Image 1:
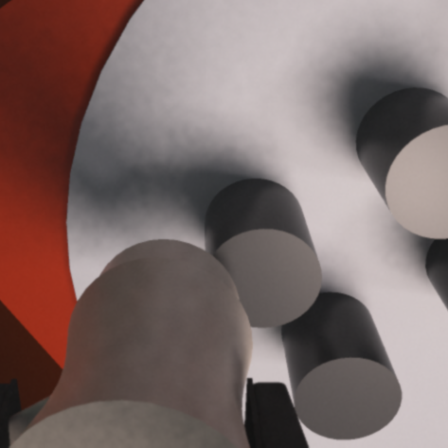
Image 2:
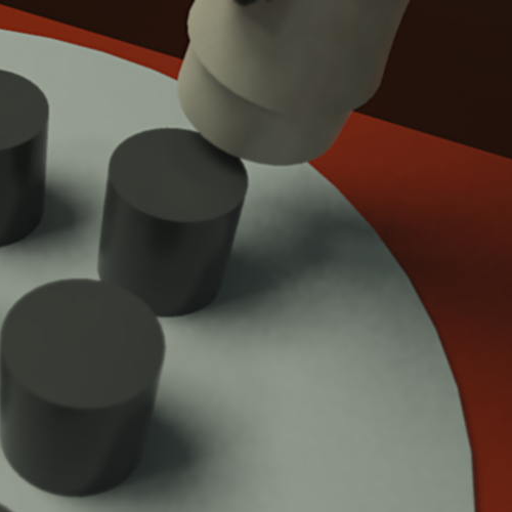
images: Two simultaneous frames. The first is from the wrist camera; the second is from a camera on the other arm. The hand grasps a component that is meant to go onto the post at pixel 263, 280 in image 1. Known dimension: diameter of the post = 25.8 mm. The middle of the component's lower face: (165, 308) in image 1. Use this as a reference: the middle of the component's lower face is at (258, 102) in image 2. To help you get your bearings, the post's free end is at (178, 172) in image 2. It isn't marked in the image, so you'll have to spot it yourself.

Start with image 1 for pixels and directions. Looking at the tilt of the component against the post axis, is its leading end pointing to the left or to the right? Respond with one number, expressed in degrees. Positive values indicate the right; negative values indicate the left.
+0.8
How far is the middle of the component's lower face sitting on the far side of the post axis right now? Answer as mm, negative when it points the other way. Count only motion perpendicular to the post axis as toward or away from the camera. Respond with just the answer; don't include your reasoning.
+3.1
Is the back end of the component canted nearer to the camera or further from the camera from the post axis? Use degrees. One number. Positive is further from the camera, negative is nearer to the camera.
-9.6
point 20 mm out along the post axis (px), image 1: (272, 340)
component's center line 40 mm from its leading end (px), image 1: (144, 431)
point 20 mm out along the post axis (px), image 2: (195, 82)
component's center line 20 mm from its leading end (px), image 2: (296, 20)
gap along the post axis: 5.3 mm
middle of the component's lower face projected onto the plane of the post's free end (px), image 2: (253, 124)
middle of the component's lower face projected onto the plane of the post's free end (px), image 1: (167, 294)
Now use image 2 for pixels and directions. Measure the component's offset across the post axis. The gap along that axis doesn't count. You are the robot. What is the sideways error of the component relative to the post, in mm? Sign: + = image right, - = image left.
+11.7 mm
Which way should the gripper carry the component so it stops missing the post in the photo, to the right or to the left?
It should carry it to the left.
